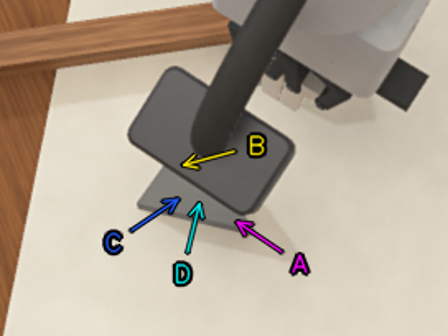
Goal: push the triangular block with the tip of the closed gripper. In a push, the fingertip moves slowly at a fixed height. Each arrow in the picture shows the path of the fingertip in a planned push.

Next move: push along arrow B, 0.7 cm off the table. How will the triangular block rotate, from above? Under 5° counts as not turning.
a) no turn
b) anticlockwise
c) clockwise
b
